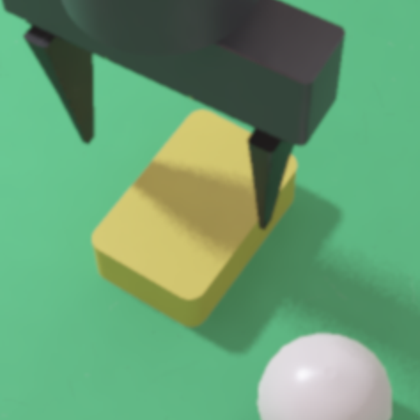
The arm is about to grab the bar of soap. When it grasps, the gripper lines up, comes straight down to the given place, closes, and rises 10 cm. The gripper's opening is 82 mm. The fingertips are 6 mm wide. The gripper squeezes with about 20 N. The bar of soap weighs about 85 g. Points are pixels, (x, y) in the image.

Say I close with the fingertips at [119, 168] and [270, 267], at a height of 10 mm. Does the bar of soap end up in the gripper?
Yes
